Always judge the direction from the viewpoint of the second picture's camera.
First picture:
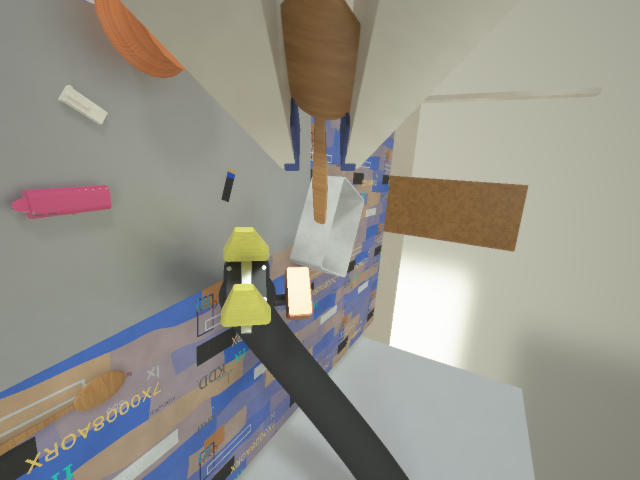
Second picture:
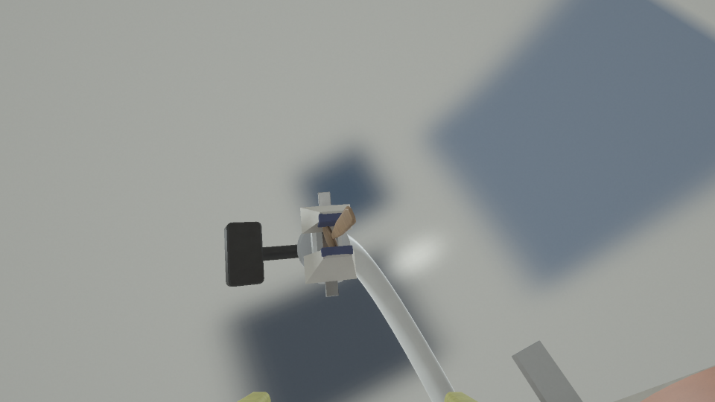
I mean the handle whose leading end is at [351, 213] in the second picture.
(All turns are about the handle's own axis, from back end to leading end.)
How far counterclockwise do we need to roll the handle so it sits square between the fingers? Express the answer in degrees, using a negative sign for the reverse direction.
-18
